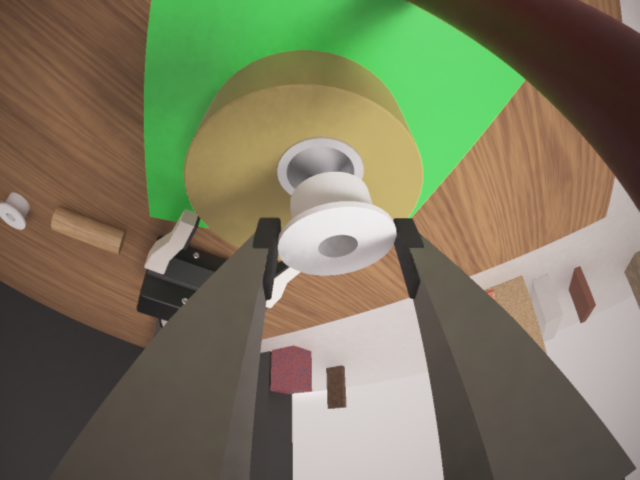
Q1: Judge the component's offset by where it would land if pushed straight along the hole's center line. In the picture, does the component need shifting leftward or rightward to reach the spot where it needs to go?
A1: It needs shifting leftward.
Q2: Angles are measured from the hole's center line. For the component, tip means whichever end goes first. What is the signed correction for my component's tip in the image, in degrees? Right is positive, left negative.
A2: 5°
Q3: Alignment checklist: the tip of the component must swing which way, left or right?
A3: right
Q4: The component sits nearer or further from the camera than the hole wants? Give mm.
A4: Nearer, 7.3 mm.
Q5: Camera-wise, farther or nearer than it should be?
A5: Nearer
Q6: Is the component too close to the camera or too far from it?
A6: Too close
